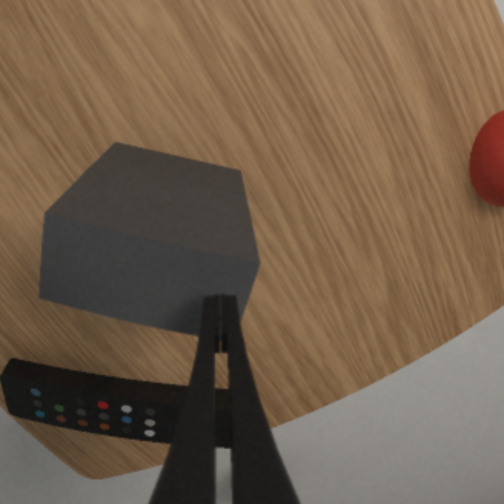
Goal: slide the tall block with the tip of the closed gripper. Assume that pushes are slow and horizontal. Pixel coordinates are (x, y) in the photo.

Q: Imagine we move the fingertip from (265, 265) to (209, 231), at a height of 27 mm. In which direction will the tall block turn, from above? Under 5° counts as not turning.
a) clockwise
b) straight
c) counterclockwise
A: b
